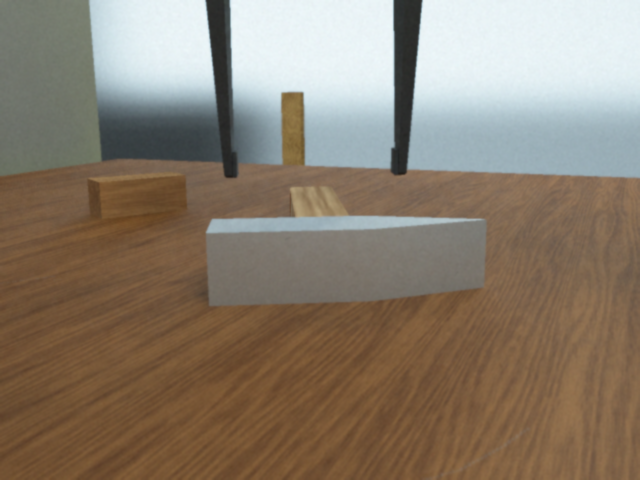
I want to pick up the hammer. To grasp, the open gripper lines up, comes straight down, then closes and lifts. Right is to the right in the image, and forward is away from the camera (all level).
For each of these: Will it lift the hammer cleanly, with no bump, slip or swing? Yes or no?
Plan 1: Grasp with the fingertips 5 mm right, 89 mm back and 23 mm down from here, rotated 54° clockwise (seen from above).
Yes
